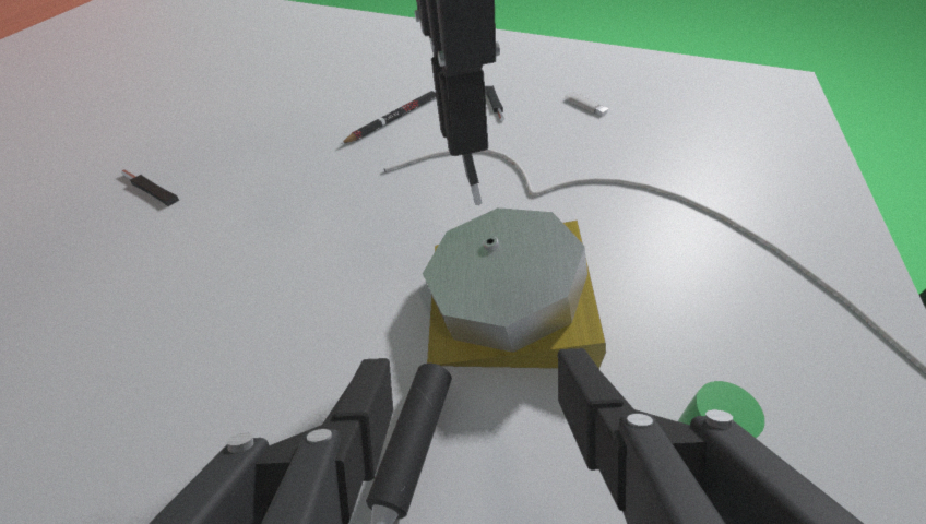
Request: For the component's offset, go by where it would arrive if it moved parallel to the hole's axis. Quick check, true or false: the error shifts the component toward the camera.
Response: False
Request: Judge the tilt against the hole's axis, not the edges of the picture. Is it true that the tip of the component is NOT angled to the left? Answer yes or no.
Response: no
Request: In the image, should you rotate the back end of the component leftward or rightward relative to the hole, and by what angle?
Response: Leftward, 2°
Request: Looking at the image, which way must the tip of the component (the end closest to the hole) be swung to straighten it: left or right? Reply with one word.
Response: right
